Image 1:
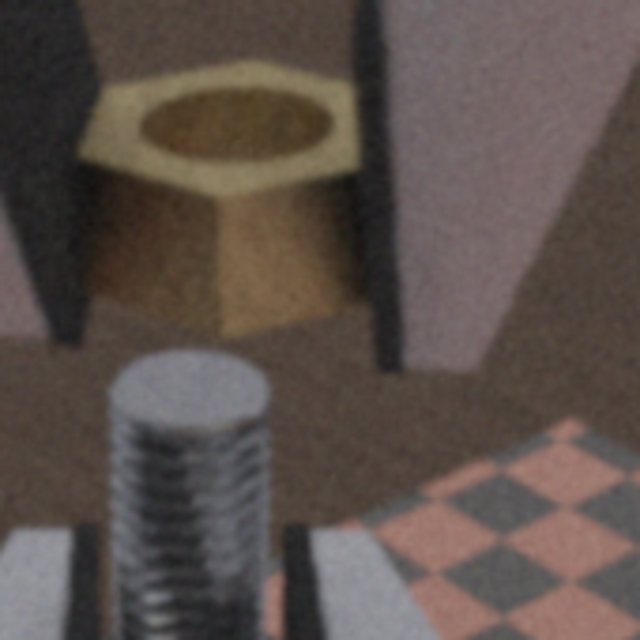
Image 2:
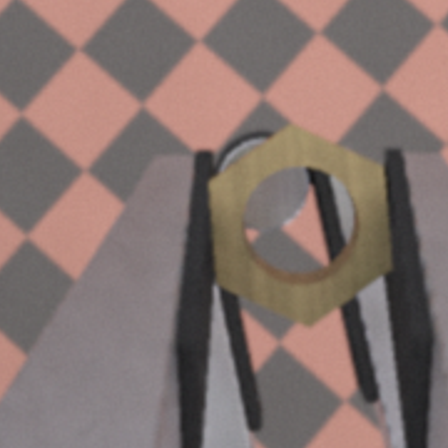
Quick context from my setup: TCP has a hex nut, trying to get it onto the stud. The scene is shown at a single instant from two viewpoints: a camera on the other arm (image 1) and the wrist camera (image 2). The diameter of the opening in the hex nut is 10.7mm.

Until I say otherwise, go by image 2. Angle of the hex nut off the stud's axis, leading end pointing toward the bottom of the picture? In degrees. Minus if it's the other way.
-2

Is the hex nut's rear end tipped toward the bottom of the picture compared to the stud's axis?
Yes

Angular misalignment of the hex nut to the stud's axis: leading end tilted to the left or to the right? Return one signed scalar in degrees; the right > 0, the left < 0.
1

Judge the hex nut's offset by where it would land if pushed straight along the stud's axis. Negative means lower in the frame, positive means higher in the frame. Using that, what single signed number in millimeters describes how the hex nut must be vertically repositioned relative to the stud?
+3 mm

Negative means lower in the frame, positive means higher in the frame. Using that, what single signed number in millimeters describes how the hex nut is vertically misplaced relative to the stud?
-3 mm
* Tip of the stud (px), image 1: [190, 387]
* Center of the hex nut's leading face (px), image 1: [239, 261]
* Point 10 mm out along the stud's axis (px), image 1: [190, 237]
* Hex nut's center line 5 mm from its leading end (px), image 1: [237, 181]
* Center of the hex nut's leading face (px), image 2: [299, 217]
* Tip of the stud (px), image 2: [263, 185]
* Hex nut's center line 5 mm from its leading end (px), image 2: [299, 222]
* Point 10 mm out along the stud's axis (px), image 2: [264, 188]
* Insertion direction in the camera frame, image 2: [-0.04, 0.12, 0.99]
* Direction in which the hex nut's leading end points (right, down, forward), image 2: [-0.02, 0.09, 1.00]
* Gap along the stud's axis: 10 mm
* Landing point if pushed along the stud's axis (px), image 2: [295, 211]
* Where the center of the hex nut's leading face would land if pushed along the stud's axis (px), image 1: [237, 415]

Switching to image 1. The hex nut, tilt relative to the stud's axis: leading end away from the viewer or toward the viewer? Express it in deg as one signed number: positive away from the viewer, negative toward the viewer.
1

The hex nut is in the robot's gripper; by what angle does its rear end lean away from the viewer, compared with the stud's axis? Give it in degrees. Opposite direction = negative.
-1
